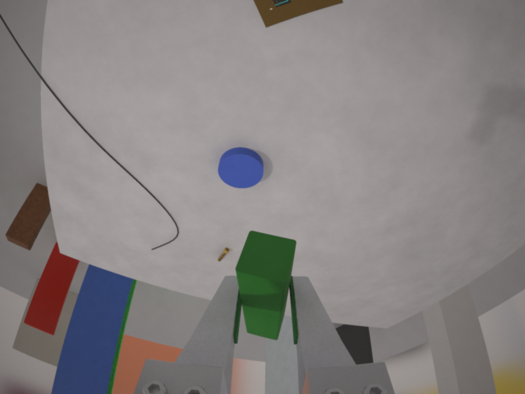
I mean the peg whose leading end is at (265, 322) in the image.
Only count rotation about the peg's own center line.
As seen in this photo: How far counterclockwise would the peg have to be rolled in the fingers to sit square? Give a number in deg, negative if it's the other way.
14
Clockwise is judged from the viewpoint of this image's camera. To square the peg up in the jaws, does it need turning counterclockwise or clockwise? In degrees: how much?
Counterclockwise, 14 deg
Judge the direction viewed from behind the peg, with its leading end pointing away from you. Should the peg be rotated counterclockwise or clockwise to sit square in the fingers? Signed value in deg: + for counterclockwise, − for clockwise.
14
